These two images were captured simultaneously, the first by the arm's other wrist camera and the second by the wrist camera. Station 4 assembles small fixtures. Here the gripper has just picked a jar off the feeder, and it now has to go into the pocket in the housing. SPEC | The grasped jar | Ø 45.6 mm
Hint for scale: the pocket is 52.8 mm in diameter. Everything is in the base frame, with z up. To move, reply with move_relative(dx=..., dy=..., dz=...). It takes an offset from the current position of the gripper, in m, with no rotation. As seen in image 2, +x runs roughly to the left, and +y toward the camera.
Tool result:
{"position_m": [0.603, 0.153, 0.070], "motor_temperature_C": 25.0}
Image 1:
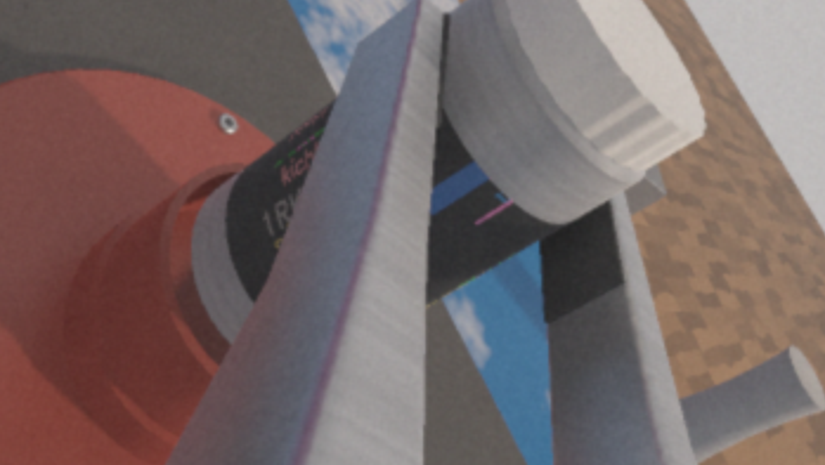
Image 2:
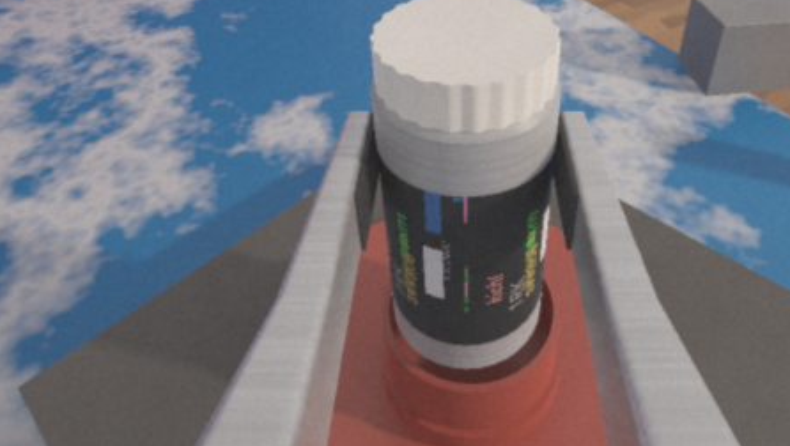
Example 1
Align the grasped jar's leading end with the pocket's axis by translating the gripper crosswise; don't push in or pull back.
move_relative(dx=-0.002, dy=-0.002, dz=0.000)
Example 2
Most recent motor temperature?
25.0 C
